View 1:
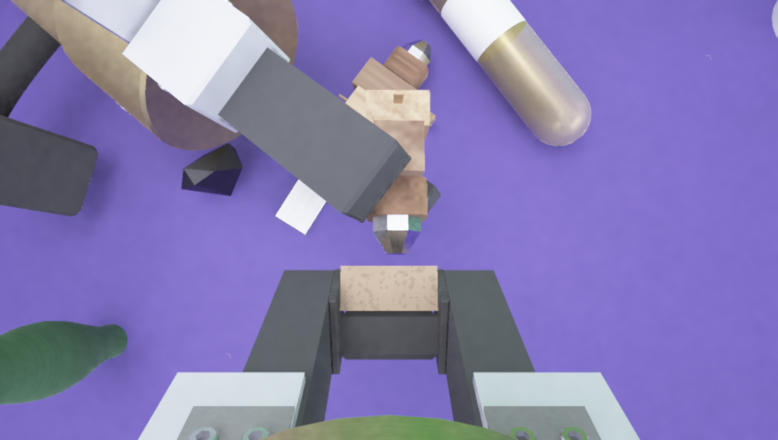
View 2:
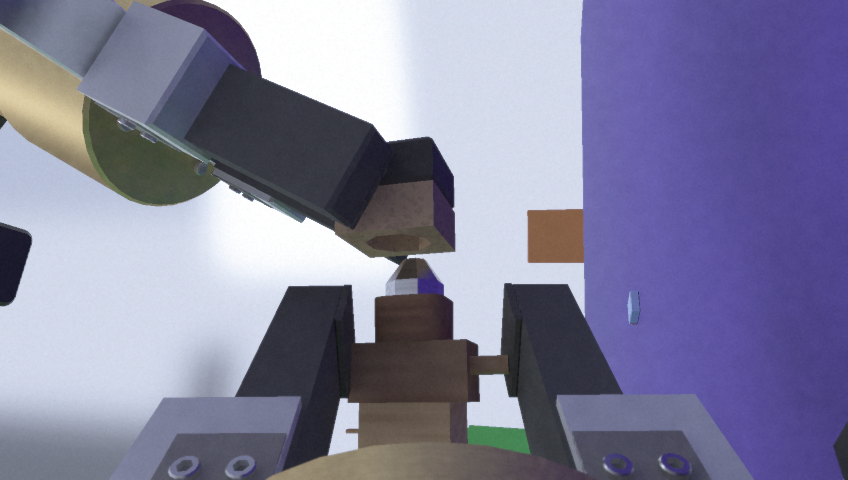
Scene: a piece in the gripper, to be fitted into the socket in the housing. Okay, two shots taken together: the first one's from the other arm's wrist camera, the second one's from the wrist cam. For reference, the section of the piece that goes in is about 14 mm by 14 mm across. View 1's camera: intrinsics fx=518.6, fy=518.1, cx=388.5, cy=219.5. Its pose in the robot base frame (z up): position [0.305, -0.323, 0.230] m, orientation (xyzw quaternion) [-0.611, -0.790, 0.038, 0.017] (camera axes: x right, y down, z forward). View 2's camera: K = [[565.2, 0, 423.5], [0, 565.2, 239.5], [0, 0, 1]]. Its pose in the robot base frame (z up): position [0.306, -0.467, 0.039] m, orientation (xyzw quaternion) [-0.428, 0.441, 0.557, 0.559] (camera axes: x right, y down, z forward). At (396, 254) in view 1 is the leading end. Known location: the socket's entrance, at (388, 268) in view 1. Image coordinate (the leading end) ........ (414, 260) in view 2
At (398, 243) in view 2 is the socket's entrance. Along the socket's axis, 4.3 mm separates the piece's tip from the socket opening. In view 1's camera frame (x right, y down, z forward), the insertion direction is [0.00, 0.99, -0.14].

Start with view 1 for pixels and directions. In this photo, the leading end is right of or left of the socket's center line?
Right

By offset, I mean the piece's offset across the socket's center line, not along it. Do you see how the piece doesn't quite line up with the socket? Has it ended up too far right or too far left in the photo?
It's ended up too far right.

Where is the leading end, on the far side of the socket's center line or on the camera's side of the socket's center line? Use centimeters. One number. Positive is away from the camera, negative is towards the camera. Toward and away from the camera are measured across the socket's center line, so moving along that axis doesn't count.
0.4

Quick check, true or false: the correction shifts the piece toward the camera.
True

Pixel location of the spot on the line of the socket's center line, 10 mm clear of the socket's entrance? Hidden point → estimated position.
(388, 233)

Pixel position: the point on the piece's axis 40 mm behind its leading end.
(396, 122)

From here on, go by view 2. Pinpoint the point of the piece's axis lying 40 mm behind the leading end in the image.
(414, 421)

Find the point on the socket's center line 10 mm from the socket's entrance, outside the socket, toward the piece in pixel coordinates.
(398, 281)

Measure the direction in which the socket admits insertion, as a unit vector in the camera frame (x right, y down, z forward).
[-0.01, -0.96, 0.27]

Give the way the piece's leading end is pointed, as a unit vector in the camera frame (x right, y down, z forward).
[-0.01, -0.96, 0.27]

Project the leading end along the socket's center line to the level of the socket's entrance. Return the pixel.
(414, 244)

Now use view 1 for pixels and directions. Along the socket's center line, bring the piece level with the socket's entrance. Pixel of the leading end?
(396, 268)
